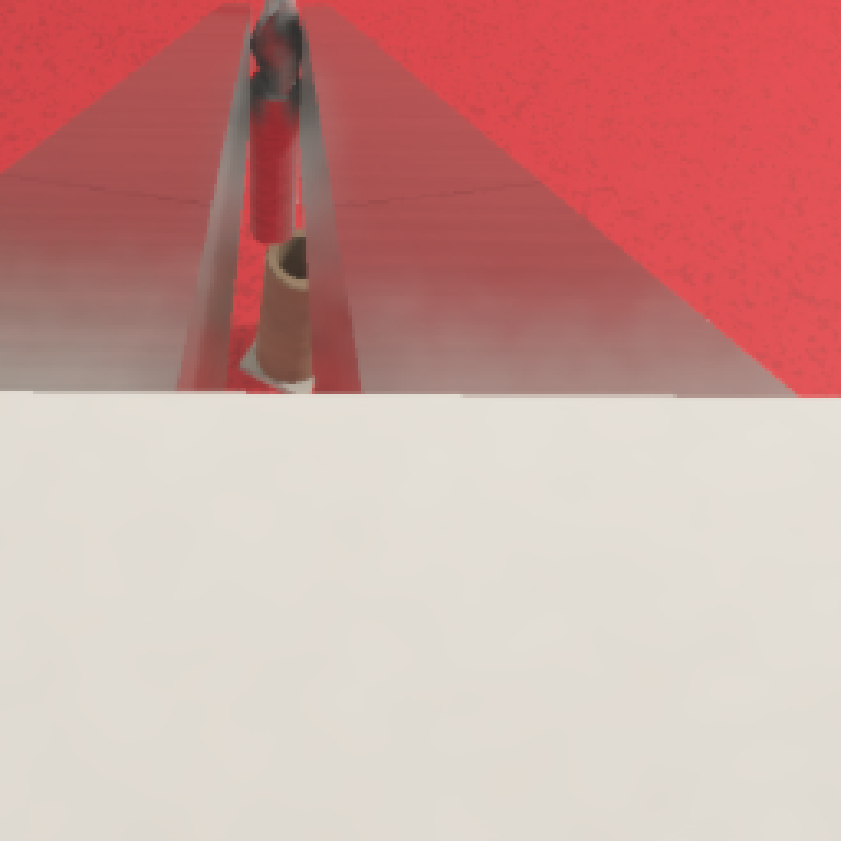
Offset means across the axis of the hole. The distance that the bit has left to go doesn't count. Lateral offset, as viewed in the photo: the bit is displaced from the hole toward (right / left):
Left
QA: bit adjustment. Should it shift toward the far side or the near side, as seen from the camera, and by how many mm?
Far side, 2 mm
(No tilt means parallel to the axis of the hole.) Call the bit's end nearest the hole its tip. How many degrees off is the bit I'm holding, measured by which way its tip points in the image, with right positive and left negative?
3°
